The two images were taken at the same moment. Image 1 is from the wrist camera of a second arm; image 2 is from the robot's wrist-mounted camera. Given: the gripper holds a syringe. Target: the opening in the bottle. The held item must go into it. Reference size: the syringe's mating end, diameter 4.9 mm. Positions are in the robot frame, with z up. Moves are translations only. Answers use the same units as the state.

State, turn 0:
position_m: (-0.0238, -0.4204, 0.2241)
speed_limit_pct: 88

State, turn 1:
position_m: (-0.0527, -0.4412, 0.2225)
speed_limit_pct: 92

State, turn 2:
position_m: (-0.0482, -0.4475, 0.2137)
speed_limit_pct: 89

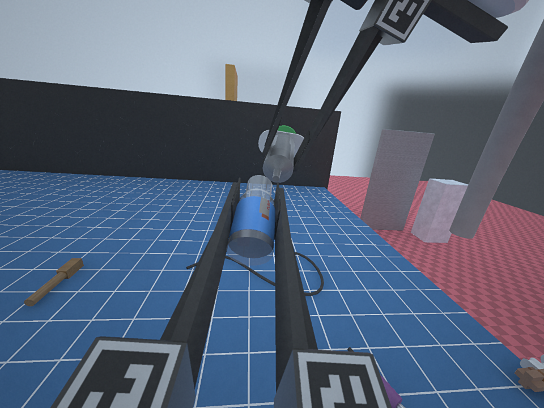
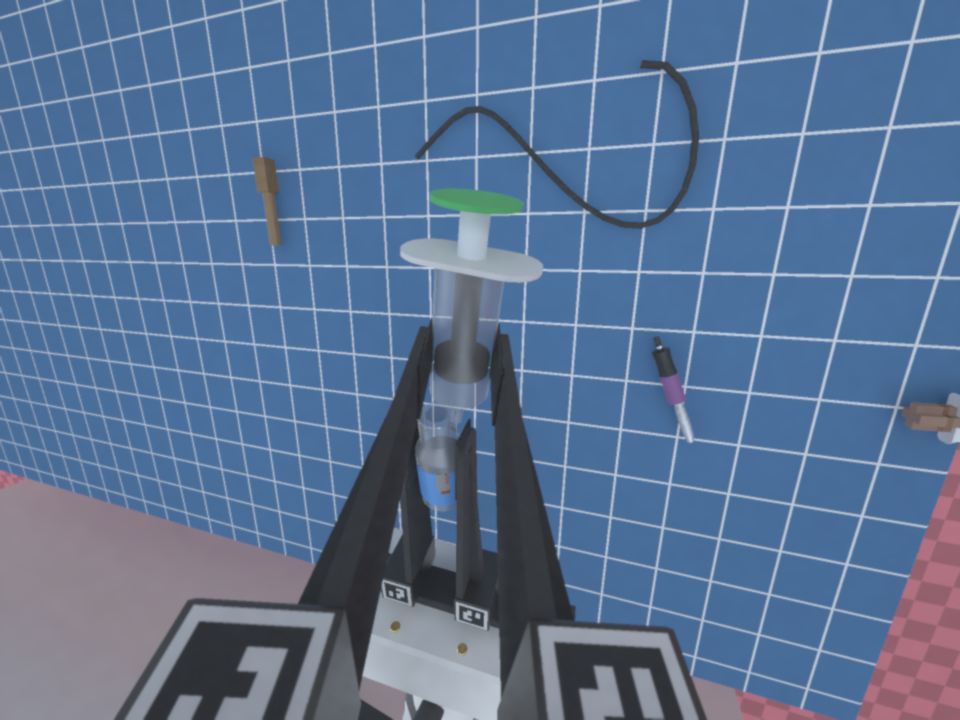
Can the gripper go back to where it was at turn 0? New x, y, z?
(-0.0238, -0.4204, 0.2241)
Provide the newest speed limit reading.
89%
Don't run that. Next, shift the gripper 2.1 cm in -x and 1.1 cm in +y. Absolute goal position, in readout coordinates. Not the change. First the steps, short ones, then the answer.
Now at (-0.0482, -0.4475, 0.2137)
Move by (-0.0210, 0.0110, 0.0000)
x: -0.0482 - 0.0210 = -0.0692
y: -0.4475 + 0.0110 = -0.4365
z: 0.2137 + 0.0000 = 0.2137
Answer: (-0.0692, -0.4365, 0.2137)
